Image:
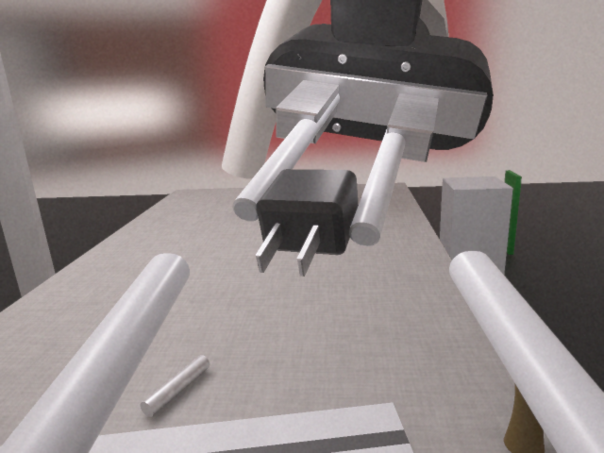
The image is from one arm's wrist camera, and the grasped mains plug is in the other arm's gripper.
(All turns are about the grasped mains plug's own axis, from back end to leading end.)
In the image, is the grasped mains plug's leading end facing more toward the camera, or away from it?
toward
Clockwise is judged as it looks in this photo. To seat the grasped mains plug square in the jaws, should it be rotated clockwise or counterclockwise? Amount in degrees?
10° clockwise
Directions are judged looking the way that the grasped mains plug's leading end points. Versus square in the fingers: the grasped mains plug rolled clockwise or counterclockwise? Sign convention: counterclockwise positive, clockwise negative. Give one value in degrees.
-10
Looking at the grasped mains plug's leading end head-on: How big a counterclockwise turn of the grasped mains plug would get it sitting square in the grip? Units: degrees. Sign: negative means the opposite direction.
-10
